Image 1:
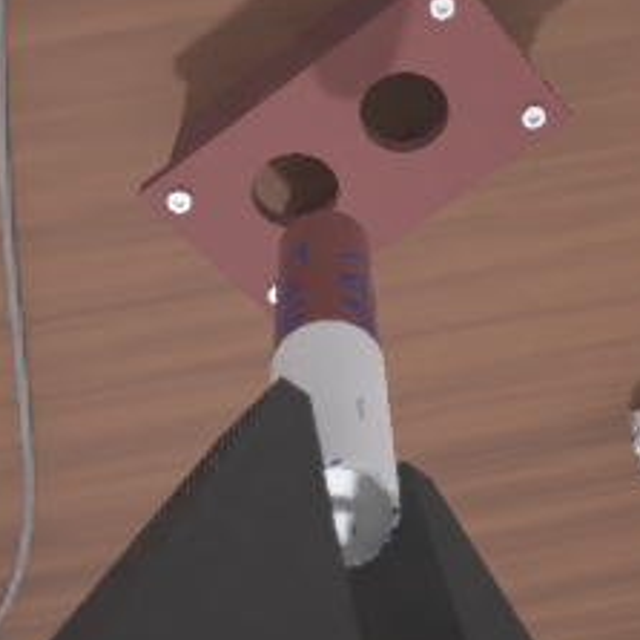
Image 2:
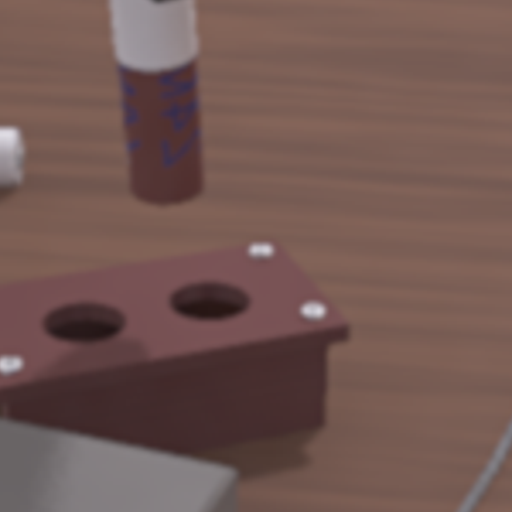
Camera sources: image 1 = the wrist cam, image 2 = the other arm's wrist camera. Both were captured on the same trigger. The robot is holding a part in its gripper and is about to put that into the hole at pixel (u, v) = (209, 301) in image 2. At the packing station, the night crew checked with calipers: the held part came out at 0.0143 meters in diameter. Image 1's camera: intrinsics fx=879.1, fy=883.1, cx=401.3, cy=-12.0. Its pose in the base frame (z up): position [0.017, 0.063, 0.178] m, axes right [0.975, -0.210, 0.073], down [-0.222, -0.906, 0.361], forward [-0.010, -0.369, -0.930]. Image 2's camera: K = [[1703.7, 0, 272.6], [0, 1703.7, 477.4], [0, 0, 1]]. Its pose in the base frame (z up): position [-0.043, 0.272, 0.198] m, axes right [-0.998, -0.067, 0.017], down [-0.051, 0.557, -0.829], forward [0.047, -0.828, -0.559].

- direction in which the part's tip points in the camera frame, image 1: [-0.10, -0.27, 0.96]
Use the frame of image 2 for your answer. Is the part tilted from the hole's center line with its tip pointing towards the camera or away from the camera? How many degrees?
away, 5 degrees
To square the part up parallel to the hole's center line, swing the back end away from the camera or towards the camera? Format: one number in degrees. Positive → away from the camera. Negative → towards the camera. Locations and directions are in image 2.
5
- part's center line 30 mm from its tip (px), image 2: (155,38)
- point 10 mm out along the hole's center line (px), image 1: (293,224)
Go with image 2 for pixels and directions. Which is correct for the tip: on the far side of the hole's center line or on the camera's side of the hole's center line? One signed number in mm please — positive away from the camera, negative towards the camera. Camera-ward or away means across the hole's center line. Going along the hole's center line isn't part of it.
-4.8
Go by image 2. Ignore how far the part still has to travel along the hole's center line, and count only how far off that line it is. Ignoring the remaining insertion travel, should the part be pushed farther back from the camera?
Yes.
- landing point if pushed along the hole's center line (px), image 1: (325,158)
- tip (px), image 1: (324,249)
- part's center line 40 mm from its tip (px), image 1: (329,445)
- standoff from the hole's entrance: 26.5 mm
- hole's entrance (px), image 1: (295,191)
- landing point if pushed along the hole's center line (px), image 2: (170,312)
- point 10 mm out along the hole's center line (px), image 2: (209,255)
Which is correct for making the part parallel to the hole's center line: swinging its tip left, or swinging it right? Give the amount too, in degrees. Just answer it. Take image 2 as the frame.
left, 3 degrees
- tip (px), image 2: (167,188)
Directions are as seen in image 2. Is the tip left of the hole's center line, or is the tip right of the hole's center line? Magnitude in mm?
left, 7.8 mm
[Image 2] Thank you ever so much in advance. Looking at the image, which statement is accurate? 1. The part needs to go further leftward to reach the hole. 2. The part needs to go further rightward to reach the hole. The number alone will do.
2
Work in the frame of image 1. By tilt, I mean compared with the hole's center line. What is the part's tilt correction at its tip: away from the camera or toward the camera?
The tip needs 6° toward the camera.
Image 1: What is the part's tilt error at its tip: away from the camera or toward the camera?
The tip is off by 6° away from the camera.
